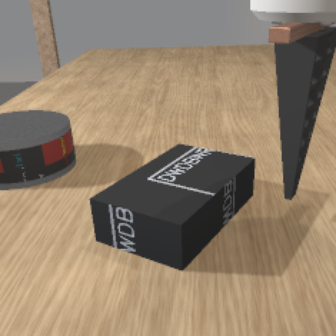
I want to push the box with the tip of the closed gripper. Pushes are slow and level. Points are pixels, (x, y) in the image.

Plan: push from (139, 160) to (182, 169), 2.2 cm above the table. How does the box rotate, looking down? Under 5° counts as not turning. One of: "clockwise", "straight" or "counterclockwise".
clockwise
